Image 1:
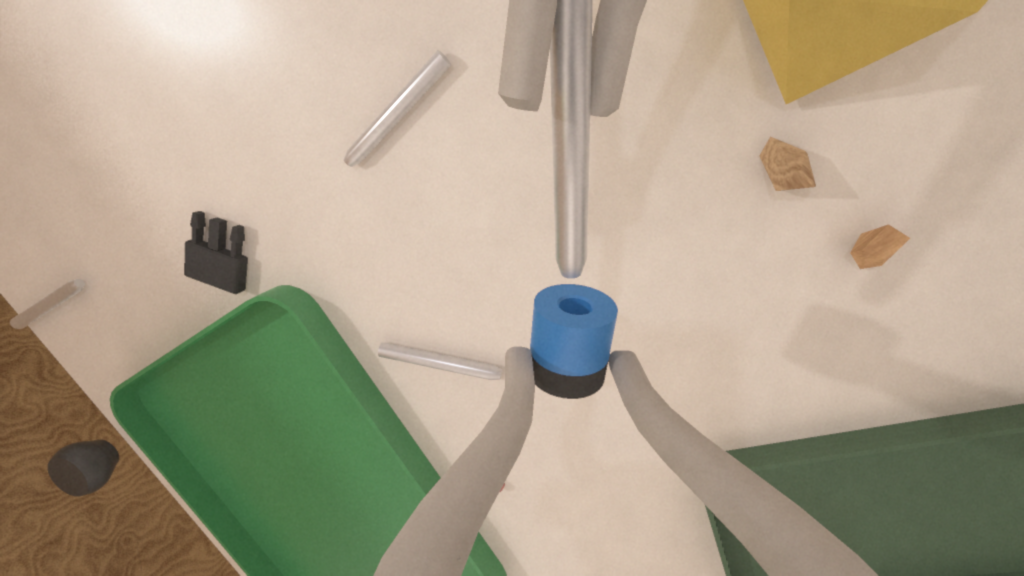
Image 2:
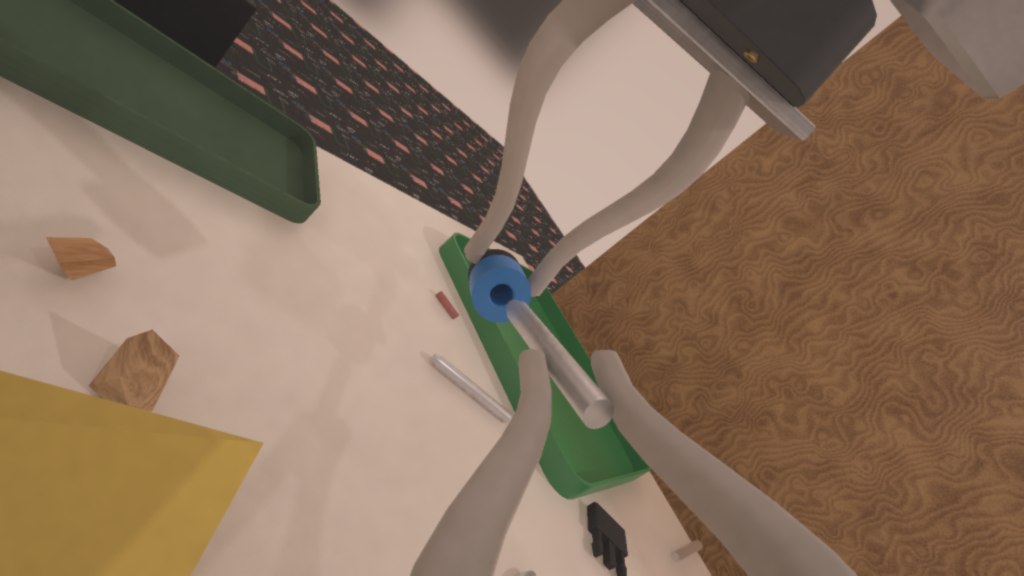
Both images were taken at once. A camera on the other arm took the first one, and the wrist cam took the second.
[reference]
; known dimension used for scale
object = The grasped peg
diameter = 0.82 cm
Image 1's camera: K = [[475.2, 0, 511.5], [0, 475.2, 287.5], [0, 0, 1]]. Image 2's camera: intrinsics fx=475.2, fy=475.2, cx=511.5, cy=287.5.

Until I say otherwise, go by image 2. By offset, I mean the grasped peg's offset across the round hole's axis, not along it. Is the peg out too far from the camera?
Yes

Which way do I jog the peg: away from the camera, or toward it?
toward

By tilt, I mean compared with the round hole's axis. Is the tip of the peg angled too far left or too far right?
Too far left

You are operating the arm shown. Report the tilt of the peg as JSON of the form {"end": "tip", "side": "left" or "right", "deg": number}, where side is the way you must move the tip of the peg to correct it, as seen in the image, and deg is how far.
{"end": "tip", "side": "right", "deg": 9}

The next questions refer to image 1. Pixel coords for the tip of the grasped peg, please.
(571, 272)

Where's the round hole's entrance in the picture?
(575, 304)

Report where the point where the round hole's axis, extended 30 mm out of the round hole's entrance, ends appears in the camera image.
(590, 200)

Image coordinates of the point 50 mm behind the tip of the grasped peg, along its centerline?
(570, 65)

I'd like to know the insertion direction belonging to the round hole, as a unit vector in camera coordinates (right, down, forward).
[-0.05, 0.86, 0.50]

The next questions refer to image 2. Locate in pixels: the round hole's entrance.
(501, 295)

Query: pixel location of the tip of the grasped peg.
(513, 306)

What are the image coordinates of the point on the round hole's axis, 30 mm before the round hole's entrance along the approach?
(513, 329)

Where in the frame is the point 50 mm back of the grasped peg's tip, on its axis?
(568, 376)

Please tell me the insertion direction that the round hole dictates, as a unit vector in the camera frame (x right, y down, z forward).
[-0.14, -0.36, 0.92]

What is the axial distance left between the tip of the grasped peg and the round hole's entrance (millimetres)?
11 mm

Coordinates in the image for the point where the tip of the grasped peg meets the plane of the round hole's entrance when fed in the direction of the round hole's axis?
(509, 295)

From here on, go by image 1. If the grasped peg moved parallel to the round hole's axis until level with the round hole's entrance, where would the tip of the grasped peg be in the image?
(566, 307)

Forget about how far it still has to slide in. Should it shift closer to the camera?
No

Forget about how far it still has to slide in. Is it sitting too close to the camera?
Yes
